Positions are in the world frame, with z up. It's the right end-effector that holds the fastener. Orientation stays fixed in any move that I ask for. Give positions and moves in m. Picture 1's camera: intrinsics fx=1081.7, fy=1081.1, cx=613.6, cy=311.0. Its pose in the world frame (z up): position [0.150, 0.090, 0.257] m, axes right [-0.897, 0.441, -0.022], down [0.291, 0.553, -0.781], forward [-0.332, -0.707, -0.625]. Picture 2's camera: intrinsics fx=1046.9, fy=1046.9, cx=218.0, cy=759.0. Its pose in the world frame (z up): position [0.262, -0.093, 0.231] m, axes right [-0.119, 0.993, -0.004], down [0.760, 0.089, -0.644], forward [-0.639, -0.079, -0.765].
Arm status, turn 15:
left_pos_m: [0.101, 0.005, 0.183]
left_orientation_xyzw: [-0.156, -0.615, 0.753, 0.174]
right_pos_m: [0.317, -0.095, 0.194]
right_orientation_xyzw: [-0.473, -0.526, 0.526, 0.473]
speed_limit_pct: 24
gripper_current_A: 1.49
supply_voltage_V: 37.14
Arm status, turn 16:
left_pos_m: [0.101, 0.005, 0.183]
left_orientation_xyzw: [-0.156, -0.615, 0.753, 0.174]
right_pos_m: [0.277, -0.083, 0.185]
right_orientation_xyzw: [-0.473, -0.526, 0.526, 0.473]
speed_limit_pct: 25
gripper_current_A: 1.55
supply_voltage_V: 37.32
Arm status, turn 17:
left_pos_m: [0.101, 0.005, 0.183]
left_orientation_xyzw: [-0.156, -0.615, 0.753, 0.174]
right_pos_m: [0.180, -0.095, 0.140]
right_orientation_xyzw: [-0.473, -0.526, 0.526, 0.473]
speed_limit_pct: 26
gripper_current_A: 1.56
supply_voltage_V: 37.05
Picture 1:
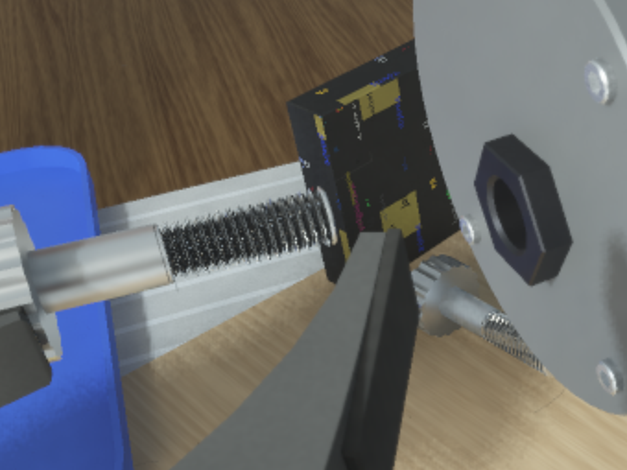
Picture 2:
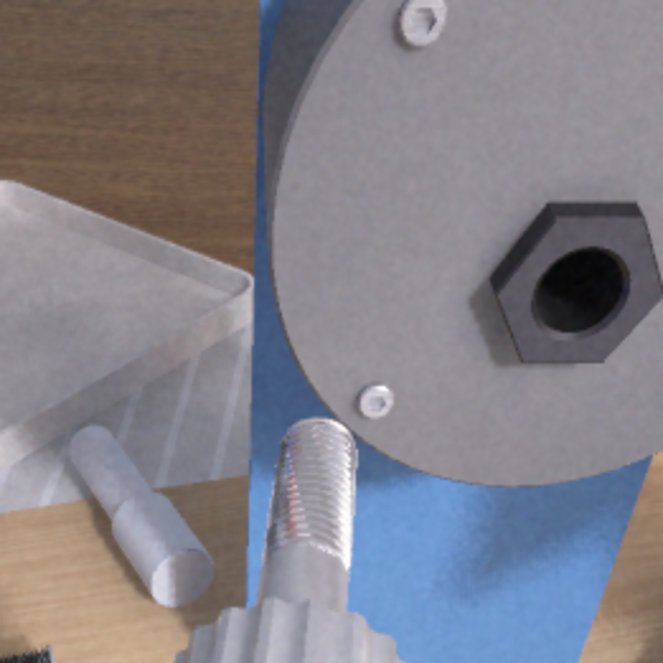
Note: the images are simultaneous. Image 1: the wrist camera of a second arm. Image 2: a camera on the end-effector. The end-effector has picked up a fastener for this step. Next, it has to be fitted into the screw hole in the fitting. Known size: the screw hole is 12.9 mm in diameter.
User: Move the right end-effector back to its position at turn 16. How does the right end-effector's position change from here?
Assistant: [0.097, 0.012, 0.045]

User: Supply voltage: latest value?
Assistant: 37.05 V

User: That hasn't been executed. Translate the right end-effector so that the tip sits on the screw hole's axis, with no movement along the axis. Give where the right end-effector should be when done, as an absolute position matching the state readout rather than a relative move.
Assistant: [0.176, -0.055, 0.154]

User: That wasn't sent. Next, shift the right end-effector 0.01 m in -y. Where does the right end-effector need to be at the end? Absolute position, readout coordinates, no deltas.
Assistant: [0.180, -0.105, 0.140]
